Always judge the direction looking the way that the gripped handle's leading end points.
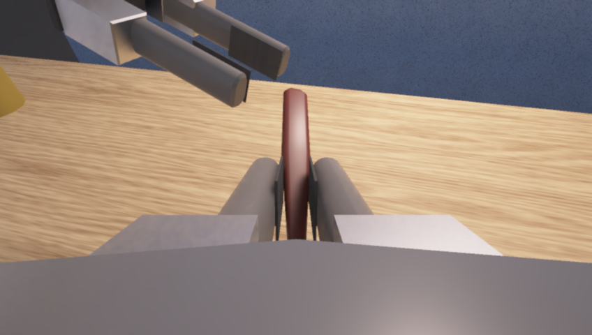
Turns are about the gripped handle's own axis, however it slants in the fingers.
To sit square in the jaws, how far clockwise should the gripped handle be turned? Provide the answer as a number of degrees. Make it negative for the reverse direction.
-15
